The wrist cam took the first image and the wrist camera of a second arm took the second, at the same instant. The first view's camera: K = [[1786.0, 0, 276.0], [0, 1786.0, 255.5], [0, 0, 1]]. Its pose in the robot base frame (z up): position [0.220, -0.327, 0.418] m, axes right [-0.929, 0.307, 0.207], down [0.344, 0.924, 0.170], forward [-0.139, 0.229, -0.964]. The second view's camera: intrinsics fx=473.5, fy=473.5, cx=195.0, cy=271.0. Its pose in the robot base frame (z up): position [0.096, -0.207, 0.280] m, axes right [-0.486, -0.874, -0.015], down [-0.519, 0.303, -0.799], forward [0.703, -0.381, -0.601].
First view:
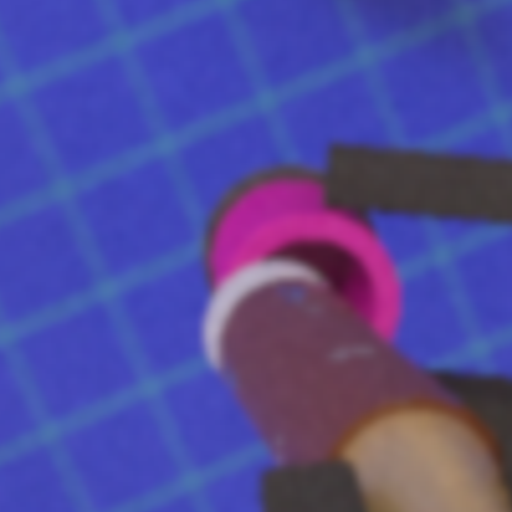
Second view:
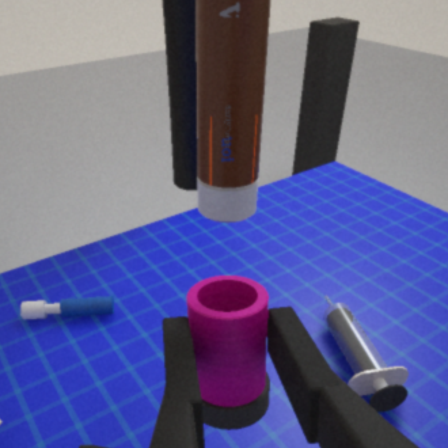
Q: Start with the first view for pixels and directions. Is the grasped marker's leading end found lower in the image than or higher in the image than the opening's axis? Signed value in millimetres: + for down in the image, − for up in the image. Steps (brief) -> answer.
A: Leading end at (271, 328), opening at (311, 302)
Gap along the axis ≈ 23.5 mm
Pushed straight in, it lands at (260, 289)
Its miss has a component of 13.7 px up in the image
Scale that way ≈ 7.39 px/mm
Offset = 13.7 / 7.39 = 1.9 mm
Answer: -1.9
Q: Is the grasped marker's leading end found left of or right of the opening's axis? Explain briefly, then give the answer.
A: Leading end at (271, 328), opening at (311, 302)
Gap along the axis ≈ 23.5 mm
Pushed straight in, it lands at (260, 289)
Its miss has a component of 51.2 px left
Scale that way ≈ 7.53 px/mm
Offset = 51.2 / 7.53 = 6.8 mm
Answer: Left
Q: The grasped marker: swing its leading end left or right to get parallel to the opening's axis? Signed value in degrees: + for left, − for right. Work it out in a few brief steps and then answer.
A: Leading end at (271, 328)
50 mm back along its center line: (364, 436)
If it were straight, that would be at (308, 446)
The difference has a component of 57.1 px right
At about 10.81 px/mm, that's 57.1 / 10.81 = 5.3 mm
Its back end leans asin(5.3 / 50) = 6° that way, so its leading end points left
Answer: -6
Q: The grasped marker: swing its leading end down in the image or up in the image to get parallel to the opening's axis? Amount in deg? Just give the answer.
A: 1° up
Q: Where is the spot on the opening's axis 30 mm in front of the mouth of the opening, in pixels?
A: (334, 355)
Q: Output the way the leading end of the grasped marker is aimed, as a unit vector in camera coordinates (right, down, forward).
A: [-0.17, -0.16, 0.97]
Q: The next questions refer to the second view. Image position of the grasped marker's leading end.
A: (226, 210)
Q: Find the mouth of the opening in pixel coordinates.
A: (227, 294)
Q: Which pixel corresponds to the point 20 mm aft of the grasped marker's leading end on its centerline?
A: (229, 140)
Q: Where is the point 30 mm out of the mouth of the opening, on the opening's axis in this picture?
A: (225, 197)
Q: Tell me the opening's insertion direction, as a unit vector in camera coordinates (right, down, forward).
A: [0.04, 0.87, 0.49]
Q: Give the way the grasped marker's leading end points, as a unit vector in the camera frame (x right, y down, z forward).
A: [0.01, 0.82, 0.57]
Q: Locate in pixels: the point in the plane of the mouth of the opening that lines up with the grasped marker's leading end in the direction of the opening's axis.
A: (227, 282)
